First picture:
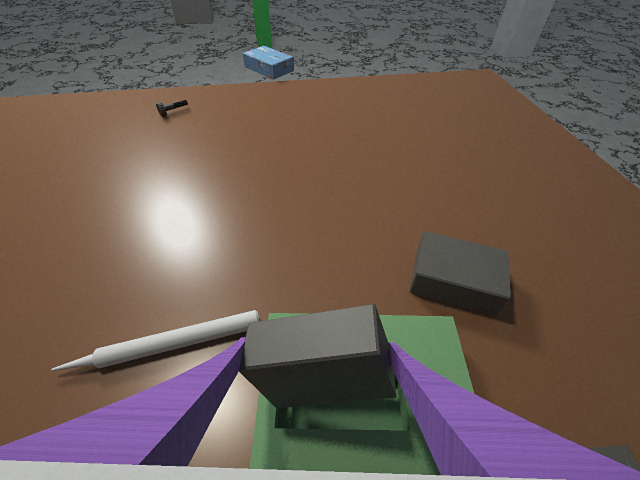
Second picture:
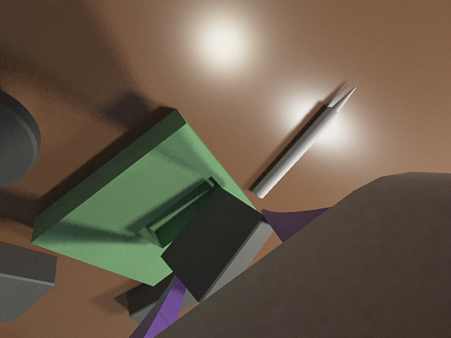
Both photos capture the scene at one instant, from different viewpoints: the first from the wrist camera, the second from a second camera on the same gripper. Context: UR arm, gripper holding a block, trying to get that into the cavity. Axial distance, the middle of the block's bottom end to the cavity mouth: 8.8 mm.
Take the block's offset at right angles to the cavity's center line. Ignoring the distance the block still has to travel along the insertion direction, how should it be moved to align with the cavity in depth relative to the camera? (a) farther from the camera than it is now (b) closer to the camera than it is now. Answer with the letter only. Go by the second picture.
b

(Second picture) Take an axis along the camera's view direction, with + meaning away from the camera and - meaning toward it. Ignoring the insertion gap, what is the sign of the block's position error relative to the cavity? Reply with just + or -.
+

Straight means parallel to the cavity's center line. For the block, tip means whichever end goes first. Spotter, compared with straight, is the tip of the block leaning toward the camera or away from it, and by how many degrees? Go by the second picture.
Away from the camera, 2°

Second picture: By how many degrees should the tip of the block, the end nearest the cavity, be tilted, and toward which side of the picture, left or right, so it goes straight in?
19° to the right

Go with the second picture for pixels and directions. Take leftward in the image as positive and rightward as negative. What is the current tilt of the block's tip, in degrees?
19°

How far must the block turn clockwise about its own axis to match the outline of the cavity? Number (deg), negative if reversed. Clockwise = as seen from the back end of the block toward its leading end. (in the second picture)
-1
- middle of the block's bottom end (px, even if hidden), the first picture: (334, 380)
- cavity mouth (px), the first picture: (341, 397)
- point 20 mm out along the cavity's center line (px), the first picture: (345, 377)
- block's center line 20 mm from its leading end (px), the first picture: (318, 354)
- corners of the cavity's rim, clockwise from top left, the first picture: (279, 367), (401, 369), (410, 430), (274, 428)
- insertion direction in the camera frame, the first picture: [-0.02, 0.67, 0.74]
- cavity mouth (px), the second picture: (185, 214)
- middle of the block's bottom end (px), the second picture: (198, 225)
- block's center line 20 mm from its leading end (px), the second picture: (222, 246)
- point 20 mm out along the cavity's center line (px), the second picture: (196, 242)
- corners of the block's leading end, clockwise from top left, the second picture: (217, 187), (229, 200), (179, 262), (161, 254)
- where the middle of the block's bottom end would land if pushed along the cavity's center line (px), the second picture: (193, 213)
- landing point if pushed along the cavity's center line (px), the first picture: (333, 388)

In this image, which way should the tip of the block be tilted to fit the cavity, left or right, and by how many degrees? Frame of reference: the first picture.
Left, 19 degrees
